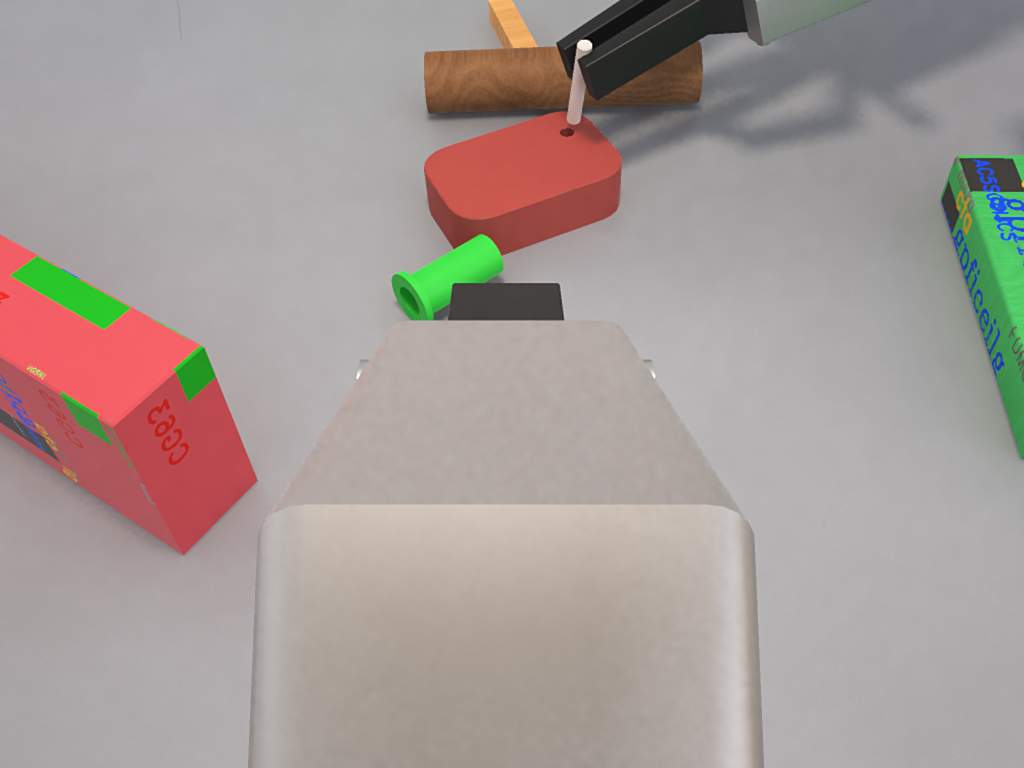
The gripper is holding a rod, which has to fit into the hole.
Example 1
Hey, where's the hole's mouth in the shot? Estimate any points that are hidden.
(567,132)
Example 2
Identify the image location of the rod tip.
(573,120)
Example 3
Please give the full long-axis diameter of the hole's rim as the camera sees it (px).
14
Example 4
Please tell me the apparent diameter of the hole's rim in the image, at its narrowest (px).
9
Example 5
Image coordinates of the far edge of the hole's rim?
(567,127)
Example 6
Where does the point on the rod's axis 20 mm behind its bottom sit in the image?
(580,75)
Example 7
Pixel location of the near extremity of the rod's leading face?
(573,124)
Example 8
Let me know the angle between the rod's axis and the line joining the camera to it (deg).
43
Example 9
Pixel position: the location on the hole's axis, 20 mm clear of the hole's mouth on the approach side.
(567,78)
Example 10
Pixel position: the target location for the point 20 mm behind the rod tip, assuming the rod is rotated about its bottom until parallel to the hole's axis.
(574,66)
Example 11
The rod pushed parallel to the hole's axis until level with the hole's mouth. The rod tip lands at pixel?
(573,129)
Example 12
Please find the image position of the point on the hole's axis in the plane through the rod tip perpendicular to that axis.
(567,122)
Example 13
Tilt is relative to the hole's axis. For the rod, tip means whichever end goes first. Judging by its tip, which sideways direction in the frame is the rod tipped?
Left
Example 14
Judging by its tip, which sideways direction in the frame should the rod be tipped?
Right
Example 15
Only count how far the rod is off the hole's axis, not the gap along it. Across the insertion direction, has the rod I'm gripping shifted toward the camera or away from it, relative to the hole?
It has shifted away from the camera.
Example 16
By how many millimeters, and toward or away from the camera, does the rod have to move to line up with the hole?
1.2 mm toward the camera.
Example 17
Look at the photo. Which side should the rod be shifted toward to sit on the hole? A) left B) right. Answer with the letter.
A
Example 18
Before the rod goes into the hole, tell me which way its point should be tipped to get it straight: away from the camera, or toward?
Toward
